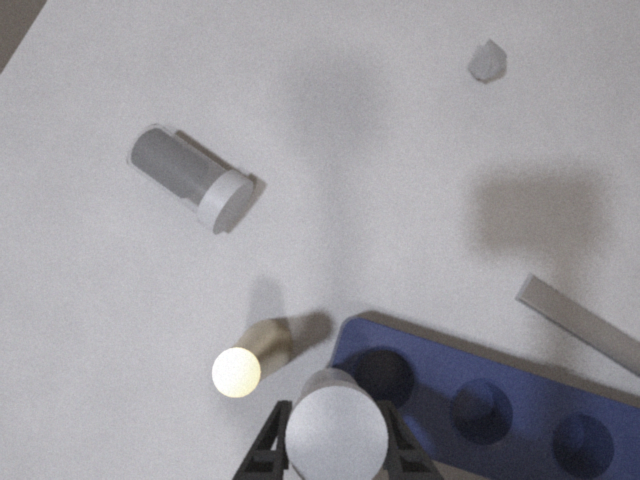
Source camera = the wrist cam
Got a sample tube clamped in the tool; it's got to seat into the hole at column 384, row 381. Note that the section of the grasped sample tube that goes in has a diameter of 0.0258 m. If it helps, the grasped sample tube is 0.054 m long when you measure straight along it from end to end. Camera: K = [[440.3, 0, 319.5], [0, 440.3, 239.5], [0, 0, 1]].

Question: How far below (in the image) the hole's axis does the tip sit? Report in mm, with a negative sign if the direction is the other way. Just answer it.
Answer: +6.6

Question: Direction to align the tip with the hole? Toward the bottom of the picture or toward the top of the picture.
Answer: Up

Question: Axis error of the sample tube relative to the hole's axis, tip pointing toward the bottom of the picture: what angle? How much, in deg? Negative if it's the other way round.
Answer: 0
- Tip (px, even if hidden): [330, 399]
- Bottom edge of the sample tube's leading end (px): [330, 427]
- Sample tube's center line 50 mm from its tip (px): [336, 434]
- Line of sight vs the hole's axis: 13°
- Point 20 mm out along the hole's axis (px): [392, 390]
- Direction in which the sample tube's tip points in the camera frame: [-0.01, 0.14, 0.99]

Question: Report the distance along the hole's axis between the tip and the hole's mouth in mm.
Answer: Unclear from nearly end-on: roughly 0 to 7 mm. A look from the side would settle it.
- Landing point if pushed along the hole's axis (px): [330, 397]
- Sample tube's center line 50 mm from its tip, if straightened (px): [334, 434]
